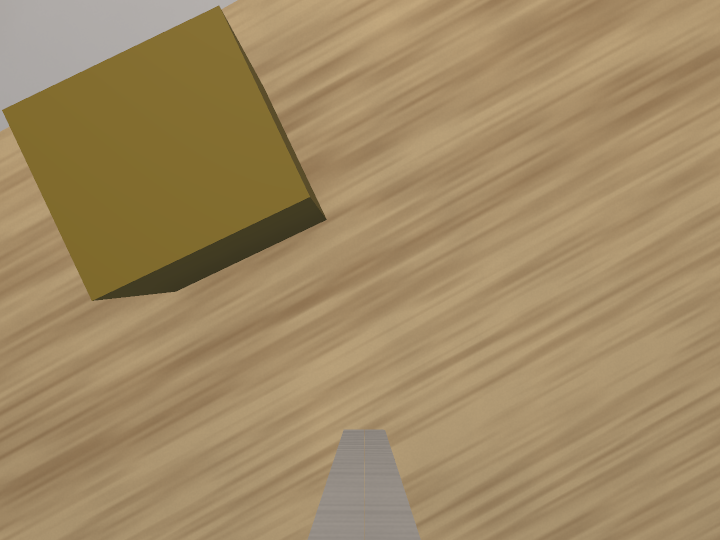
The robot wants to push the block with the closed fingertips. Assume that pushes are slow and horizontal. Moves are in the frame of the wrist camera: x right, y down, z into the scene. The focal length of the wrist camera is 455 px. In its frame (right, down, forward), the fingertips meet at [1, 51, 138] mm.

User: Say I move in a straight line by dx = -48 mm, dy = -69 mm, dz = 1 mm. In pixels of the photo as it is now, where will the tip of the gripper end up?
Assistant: [205, 213]

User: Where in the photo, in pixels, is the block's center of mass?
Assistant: [193, 174]

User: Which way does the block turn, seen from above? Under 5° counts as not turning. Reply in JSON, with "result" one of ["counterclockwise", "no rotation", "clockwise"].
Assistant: {"result": "no rotation"}

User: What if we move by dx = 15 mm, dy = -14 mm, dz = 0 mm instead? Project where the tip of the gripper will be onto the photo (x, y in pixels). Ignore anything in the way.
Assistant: [415, 393]

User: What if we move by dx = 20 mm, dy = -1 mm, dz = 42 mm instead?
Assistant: [414, 397]
